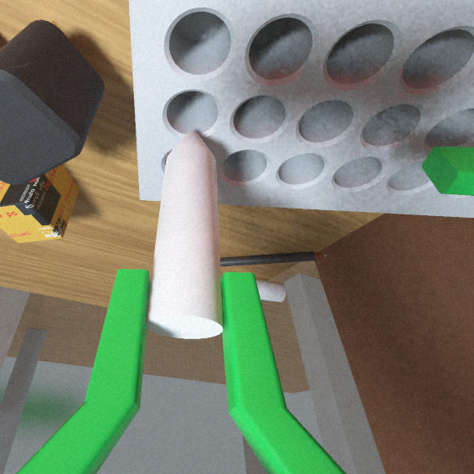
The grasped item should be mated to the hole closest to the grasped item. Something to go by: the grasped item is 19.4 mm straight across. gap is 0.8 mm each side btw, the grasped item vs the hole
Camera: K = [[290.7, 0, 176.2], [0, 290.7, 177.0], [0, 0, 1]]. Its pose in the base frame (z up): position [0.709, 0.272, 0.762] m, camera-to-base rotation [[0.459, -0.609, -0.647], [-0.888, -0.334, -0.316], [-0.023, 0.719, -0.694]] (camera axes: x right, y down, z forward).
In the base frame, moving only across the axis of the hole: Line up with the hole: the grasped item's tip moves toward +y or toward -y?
+y

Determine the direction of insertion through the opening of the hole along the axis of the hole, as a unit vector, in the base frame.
[0.00, 0.00, -1.00]

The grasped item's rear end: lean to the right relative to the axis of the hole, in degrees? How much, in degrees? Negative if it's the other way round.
-2

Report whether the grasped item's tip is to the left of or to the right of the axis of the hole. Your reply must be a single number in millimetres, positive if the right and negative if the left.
-0.2

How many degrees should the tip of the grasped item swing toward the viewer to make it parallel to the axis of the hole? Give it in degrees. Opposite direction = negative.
-1

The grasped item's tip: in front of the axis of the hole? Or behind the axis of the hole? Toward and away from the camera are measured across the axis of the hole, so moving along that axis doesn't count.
Behind

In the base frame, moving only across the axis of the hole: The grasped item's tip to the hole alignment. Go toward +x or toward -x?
+x

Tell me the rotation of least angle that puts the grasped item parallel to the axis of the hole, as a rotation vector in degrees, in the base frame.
[2, 2, 0]
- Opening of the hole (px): (192,116)
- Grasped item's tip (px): (192,135)
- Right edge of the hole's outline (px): (218,115)
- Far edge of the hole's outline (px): (192,137)
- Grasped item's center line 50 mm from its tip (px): (187,237)
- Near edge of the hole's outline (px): (191,93)

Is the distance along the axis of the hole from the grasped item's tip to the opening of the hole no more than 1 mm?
Yes
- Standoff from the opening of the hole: 0.3 mm
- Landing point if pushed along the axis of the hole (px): (192,135)
